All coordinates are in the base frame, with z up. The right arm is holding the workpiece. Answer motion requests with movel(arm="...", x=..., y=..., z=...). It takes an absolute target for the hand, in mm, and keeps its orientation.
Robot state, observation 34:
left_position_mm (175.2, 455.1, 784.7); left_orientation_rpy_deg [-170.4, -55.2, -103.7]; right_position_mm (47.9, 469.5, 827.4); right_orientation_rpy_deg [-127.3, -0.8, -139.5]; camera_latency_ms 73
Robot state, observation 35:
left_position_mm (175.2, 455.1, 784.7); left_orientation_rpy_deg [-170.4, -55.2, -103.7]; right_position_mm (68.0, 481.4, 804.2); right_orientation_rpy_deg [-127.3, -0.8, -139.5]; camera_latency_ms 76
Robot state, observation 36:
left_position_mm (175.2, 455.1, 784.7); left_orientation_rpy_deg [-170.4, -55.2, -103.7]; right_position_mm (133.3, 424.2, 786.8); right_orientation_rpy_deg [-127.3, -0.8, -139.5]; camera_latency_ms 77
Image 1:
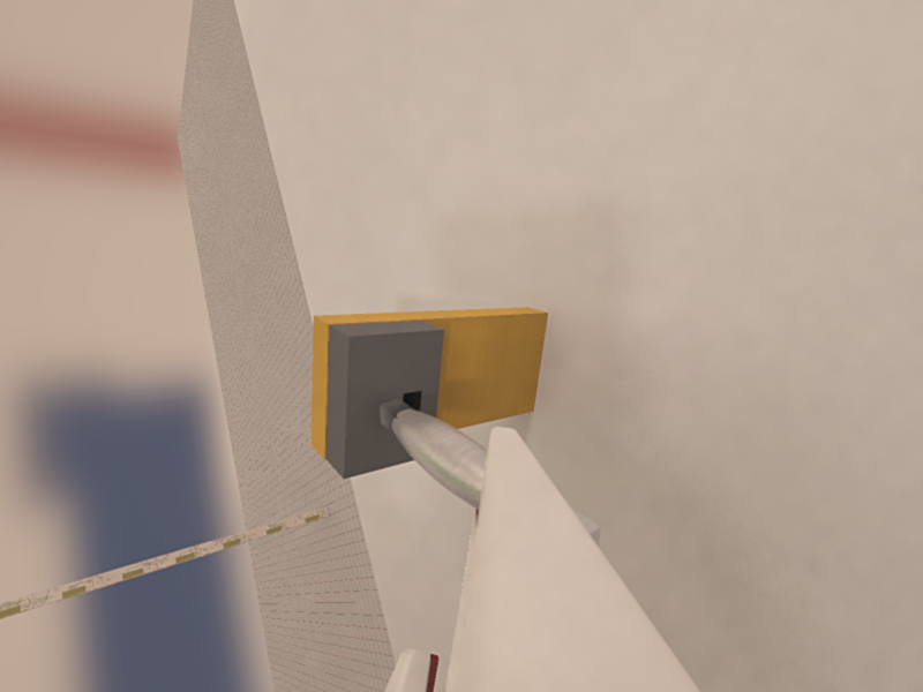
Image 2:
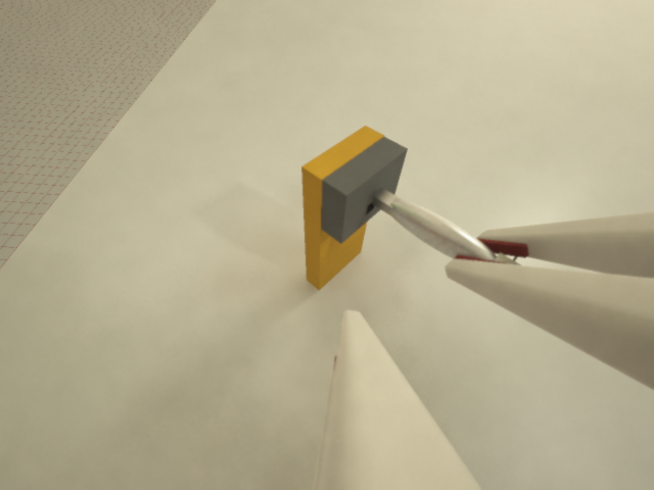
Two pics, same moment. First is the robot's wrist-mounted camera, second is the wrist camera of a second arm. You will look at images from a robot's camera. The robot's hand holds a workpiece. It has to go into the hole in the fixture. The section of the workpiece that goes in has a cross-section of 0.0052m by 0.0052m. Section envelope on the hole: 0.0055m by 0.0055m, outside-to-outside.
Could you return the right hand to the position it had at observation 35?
movel(arm="right", x=68.0, y=481.4, z=804.2)

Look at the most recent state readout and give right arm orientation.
[-127.3, -0.8, -139.5]
